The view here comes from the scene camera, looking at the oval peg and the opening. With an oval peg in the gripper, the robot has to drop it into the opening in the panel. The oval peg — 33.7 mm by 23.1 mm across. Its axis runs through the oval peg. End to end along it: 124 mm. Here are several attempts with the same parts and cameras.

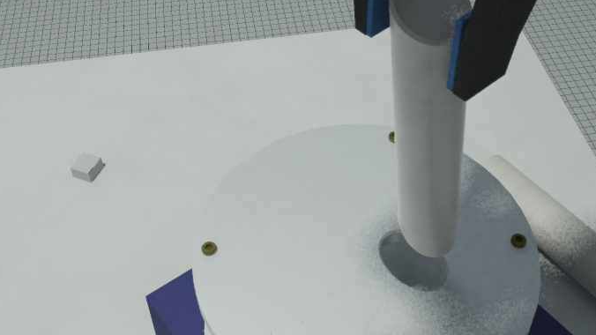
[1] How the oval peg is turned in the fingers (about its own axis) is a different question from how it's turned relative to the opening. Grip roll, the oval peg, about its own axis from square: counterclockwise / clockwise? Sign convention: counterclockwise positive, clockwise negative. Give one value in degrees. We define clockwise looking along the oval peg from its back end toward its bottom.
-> -31.8
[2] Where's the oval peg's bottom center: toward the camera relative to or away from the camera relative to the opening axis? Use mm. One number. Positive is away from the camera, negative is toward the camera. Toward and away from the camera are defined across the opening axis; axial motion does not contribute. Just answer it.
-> -2.4
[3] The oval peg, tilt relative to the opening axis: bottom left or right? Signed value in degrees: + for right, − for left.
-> 3.9
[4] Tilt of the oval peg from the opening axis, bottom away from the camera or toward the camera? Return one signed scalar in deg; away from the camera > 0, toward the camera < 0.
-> 7.8
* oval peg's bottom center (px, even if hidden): (427, 222)
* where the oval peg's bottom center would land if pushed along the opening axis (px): (421, 265)
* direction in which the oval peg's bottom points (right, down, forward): [0.13, 0.65, 0.75]

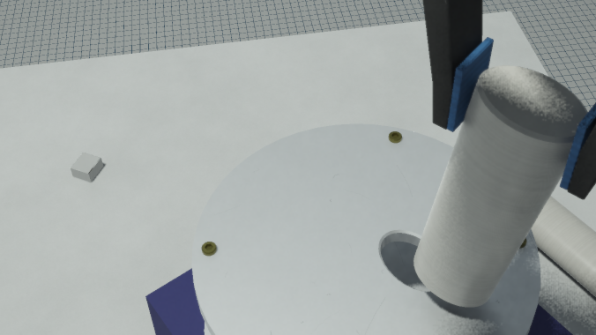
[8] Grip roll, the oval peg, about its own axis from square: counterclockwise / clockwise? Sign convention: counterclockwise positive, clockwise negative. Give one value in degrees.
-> 3.5
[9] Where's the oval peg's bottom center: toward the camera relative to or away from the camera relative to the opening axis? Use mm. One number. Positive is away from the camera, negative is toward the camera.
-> -13.5
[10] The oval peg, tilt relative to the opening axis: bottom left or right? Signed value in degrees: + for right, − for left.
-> -5.8
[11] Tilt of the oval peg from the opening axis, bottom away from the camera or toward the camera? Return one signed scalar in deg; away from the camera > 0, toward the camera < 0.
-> 9.8
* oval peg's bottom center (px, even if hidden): (451, 276)
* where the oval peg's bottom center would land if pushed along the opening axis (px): (448, 293)
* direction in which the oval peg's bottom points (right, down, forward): [-0.01, 0.60, 0.80]

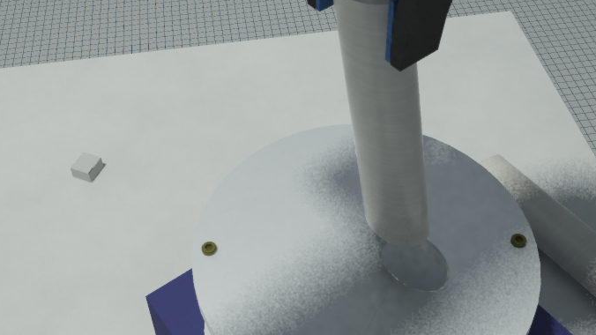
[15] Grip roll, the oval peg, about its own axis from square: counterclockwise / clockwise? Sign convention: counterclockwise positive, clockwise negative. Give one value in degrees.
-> -3.8
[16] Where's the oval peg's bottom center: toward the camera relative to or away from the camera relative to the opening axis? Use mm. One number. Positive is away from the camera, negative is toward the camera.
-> 8.3
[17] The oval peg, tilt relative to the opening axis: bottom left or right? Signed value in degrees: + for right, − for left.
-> 8.1
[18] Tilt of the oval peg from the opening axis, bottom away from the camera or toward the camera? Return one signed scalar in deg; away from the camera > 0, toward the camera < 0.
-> -2.4
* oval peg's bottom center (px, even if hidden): (396, 221)
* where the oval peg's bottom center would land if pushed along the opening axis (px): (394, 241)
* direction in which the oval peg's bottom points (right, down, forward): [0.17, 0.78, 0.61]

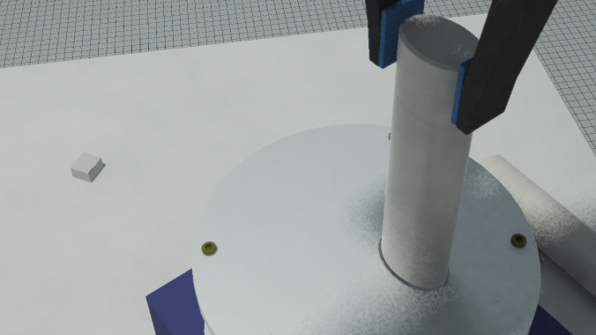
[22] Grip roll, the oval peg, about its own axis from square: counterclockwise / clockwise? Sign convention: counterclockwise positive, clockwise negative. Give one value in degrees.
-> 0.0
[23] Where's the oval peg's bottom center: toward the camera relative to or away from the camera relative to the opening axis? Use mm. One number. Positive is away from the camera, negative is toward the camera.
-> 0.0
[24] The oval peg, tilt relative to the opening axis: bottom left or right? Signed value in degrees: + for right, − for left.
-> 0.0
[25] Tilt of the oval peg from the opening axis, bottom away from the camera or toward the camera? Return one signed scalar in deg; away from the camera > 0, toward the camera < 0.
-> 0.0
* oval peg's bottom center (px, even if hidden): (413, 259)
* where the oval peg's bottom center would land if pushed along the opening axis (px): (413, 259)
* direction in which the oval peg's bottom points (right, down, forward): [0.04, 0.74, 0.67]

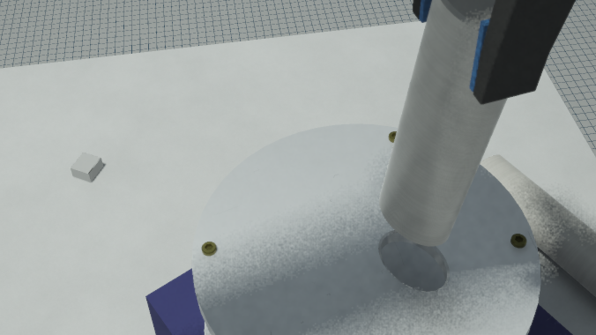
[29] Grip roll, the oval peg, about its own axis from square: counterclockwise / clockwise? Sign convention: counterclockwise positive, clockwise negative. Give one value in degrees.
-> 25.8
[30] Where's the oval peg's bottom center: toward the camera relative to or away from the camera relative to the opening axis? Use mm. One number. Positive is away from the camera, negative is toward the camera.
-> 2.0
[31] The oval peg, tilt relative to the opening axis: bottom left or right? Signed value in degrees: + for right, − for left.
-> -6.3
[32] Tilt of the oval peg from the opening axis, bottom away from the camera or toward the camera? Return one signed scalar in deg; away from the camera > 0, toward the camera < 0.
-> 6.3
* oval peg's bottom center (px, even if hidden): (413, 216)
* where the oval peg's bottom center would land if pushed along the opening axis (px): (408, 255)
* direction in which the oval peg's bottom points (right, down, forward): [-0.05, 0.65, 0.76]
